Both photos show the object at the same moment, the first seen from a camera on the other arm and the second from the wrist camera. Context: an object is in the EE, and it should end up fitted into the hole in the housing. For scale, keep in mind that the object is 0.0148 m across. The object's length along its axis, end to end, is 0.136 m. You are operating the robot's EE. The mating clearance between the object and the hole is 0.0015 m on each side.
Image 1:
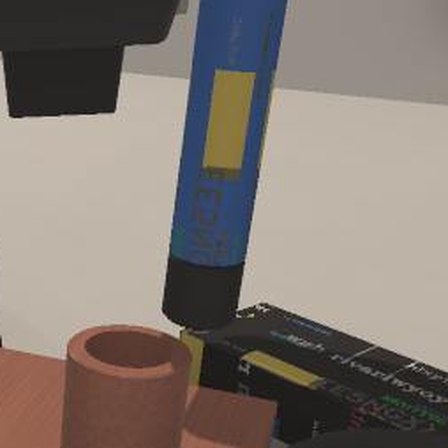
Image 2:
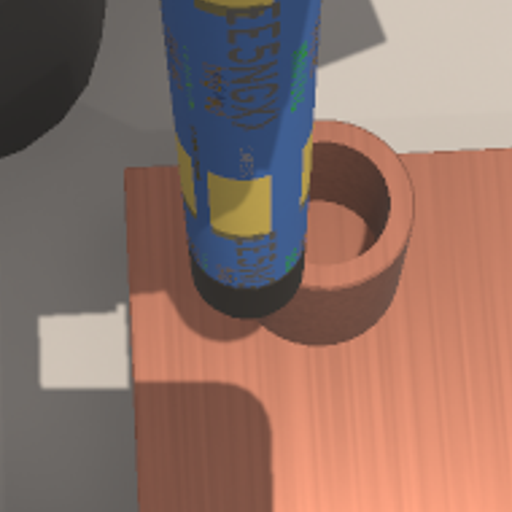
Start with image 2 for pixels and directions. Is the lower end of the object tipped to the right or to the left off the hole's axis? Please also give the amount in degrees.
1 degree right
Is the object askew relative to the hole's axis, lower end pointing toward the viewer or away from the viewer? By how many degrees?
0 degrees
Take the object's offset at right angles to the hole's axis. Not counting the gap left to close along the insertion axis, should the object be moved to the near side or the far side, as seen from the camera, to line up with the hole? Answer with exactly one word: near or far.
far
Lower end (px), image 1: (198, 317)
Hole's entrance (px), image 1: (129, 348)
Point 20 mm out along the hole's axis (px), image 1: (139, 251)
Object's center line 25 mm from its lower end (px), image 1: (215, 195)
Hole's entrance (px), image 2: (324, 202)
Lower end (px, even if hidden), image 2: (247, 267)
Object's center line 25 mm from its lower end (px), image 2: (245, 196)
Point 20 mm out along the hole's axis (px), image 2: (331, 144)
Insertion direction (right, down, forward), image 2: [0.00, 0.25, 0.97]
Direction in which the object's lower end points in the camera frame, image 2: [0.01, 0.25, 0.97]
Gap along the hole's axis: 4.8 mm
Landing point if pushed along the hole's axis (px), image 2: (247, 279)
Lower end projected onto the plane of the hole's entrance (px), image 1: (195, 339)
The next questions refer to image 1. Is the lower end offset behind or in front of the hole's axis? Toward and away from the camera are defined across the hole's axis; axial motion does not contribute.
Behind
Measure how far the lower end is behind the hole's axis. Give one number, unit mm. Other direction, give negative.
+8.1
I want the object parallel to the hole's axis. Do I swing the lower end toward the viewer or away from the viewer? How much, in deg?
0 degrees
